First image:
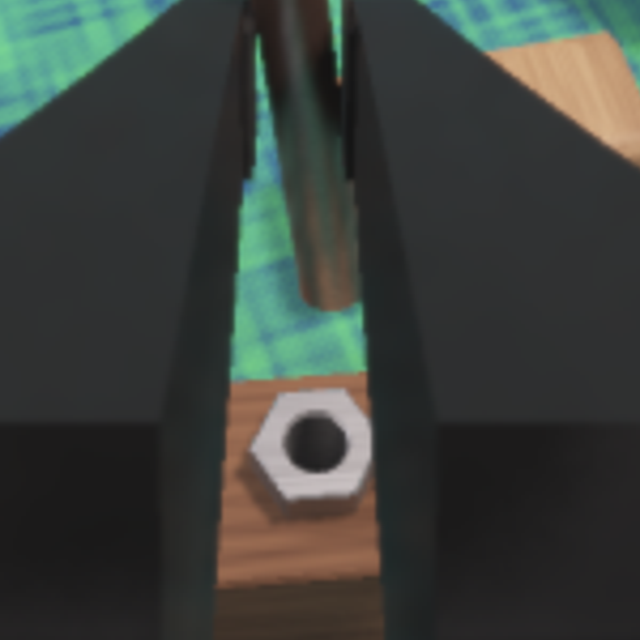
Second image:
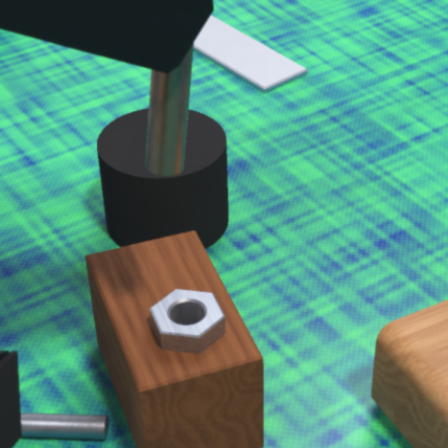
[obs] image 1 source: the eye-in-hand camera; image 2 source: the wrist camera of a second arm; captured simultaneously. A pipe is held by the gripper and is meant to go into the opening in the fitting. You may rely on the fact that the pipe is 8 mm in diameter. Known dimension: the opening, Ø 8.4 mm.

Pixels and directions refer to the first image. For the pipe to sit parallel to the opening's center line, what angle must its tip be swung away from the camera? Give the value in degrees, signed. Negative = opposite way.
8.6
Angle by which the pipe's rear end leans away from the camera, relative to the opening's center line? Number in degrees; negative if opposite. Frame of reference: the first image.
8.6
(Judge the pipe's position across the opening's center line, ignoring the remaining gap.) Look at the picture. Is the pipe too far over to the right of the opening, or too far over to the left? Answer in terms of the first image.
right
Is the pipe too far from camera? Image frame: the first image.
No
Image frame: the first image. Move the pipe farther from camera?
Yes
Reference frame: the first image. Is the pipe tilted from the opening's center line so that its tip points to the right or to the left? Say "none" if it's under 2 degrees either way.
Right
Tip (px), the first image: (332, 285)
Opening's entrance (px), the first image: (316, 441)
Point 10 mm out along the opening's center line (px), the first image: (317, 404)
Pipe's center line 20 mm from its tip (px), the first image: (314, 163)
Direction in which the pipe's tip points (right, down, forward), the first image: [0.11, 0.81, 0.57]
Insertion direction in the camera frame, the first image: [0.00, 0.72, 0.70]
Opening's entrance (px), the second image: (187, 311)
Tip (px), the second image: (164, 167)
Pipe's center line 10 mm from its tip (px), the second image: (167, 123)
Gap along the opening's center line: 43 mm
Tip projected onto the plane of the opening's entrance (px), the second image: (175, 318)
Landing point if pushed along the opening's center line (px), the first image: (328, 462)
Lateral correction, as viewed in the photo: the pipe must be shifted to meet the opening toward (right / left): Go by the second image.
Right
